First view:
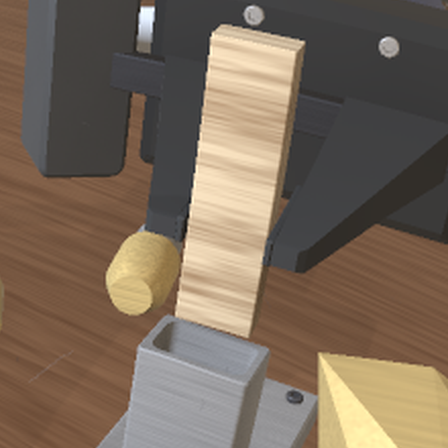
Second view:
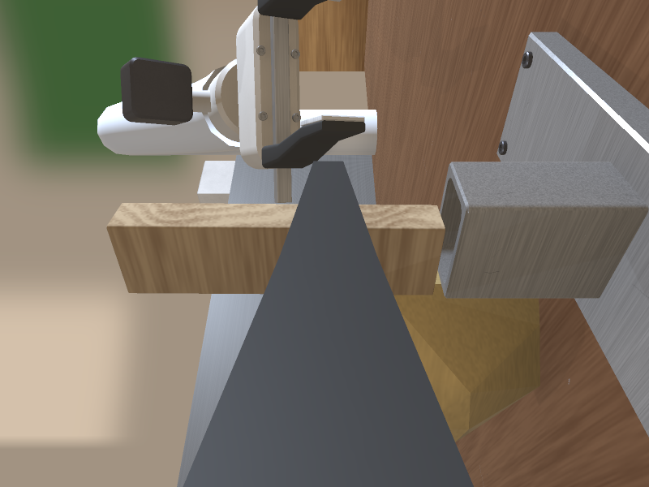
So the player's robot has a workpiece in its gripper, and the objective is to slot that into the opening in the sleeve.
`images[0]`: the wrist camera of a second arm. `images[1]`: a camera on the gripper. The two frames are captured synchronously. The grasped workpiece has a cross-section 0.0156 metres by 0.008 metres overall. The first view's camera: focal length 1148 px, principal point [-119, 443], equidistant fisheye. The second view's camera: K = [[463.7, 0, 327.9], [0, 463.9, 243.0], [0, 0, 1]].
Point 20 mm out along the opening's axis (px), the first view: [221, 257]
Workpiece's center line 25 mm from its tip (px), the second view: [301, 250]
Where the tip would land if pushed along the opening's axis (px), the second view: [453, 251]

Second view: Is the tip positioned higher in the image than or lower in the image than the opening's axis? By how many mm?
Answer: 3.7 mm lower

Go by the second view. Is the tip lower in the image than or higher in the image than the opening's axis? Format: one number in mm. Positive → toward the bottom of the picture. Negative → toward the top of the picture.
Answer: 3.7

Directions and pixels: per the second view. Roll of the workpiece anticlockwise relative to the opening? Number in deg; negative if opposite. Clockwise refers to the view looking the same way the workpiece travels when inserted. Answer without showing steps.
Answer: 4

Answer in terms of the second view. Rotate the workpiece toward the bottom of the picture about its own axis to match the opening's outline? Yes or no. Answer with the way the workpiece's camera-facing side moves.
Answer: Yes
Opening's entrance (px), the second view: [447, 231]
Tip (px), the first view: [217, 318]

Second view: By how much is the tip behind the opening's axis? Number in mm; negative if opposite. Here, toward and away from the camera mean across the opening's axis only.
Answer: -4.8
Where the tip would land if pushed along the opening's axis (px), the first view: [214, 333]

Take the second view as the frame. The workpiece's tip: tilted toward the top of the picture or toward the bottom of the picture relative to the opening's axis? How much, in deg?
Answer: 0 degrees
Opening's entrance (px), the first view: [205, 347]
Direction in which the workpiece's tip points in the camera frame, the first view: [0.01, 0.80, 0.60]
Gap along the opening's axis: 3.5 mm
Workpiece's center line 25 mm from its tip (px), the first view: [235, 203]
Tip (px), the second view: [434, 251]
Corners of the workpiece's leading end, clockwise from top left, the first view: [185, 299], [259, 320], [249, 338], [174, 317]
